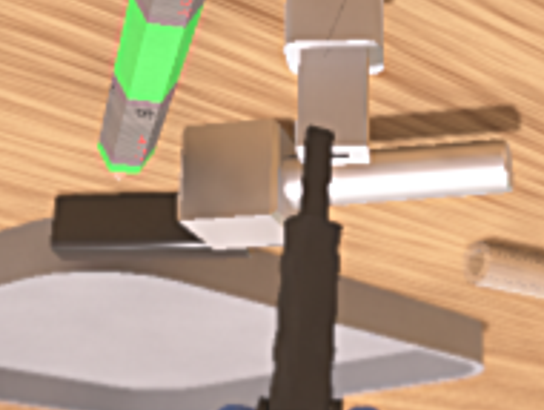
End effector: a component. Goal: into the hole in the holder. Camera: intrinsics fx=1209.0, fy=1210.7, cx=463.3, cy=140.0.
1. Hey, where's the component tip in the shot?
x=320, y=129
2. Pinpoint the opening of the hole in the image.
x=333, y=155
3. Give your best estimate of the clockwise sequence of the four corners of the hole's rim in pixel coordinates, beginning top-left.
x=317, y=153, x=348, y=153, x=349, y=157, x=318, y=157
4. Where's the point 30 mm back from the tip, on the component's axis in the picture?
x=303, y=355
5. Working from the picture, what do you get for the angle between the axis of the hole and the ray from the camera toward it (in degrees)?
69°
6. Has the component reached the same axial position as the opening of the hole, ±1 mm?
Yes
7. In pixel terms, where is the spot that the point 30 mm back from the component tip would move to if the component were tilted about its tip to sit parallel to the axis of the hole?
x=315, y=364
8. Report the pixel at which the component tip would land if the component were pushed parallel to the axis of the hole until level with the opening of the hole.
x=320, y=127
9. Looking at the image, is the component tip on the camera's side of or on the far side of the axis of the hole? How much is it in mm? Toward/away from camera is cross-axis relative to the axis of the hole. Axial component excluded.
Camera's side, 10.2 mm
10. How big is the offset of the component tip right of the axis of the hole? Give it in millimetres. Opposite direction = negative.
-1.8
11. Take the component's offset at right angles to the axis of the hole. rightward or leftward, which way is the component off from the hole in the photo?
leftward
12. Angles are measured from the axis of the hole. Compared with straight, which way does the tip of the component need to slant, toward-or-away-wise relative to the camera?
Toward the camera
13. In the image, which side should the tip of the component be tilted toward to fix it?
Left
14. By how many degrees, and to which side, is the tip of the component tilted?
3° to the right
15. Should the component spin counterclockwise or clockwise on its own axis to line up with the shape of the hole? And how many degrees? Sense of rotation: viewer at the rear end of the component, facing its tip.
Hard to tell from this view: probably between 7° clockwise and 40° counterclockwise. I'd look again from closer, or from another side.
